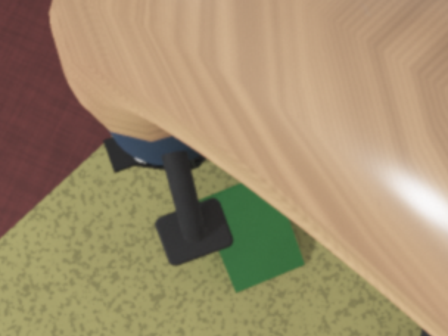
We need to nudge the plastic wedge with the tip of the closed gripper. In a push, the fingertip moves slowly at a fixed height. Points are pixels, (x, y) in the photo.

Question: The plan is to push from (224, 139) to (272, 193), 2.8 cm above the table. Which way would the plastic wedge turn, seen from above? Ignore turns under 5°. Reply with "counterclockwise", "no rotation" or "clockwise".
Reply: clockwise
